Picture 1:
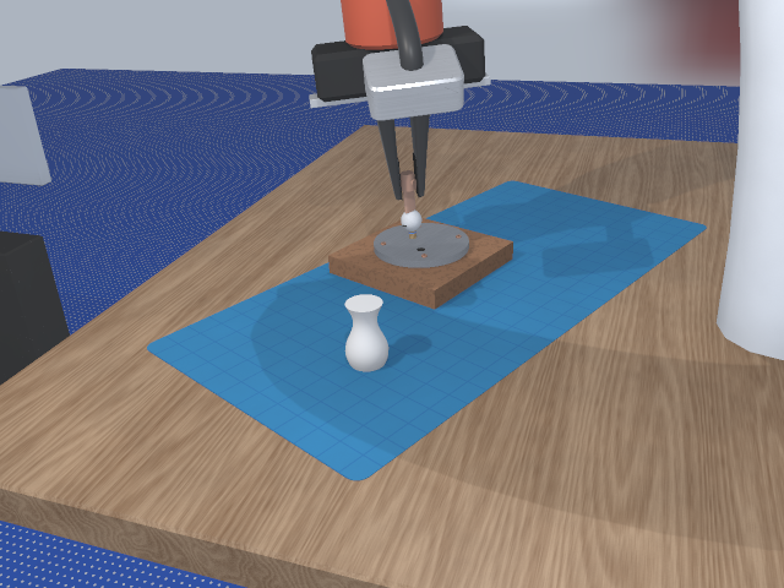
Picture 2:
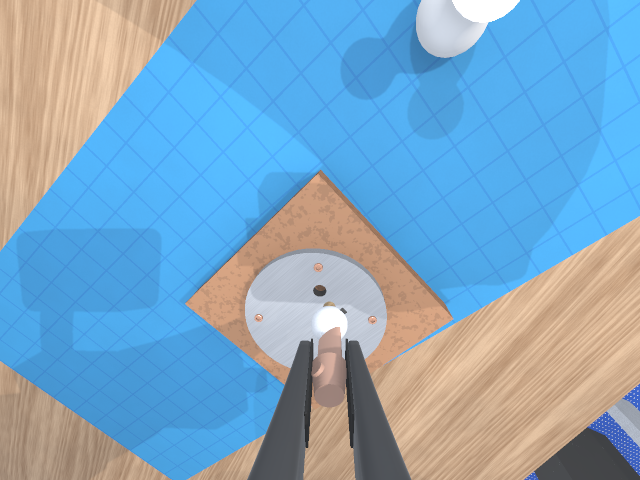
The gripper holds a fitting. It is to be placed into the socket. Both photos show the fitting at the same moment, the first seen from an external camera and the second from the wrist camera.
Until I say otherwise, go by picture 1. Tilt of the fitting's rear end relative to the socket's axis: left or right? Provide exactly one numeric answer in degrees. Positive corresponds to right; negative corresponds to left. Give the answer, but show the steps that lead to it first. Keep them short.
Leading end at (413, 237)
50 mm back along its center line: (407, 178)
If it were straight, that would be at (411, 177)
The difference has a component of 3.7 px left
At about 1.31 px/mm, that's 3.7 / 1.31 = 2.8 mm
Its rear end leans asin(2.8 / 50) = 3° that way, so its leading end points right
Final answer: -3
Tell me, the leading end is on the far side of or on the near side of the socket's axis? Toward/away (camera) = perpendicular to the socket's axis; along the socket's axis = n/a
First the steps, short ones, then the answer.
Picture 1: leading end at (413, 237), socket at (420, 249)
Picture 2: leading end at (329, 306), socket at (319, 290)
Let g be the gap along the axis, d the offset away from picture 1's camera, and s the offset to the right in picture 1
s ≈ -6.0 mm
In picture 1 it looks 9.8 mm out along the axis: 0.91 g + 0.41 d = 9.8
In picture 2 it looks 6.8 mm out along the axis: 0.51 g + 0.86 d + 0.03 s = 6.8
Solving: g = 9.7 mm, d = 2.4 mm
Final answer: far side
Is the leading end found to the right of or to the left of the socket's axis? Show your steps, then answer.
Leading end at (413, 237), socket at (420, 249)
Gap along the axis ≈ 9.6 mm
Pushed straight in, it lands at (413, 248)
Its miss has a component of 7.5 px left
Scale that way ≈ 1.25 px/mm
Offset = 7.5 / 1.25 = 6.0 mm
Final answer: left
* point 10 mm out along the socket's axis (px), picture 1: (420, 237)
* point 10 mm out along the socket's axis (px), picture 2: (317, 301)
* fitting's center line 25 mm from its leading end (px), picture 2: (329, 338)
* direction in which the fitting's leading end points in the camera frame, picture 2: [0.00, -0.34, 0.94]
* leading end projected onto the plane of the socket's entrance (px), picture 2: (330, 296)
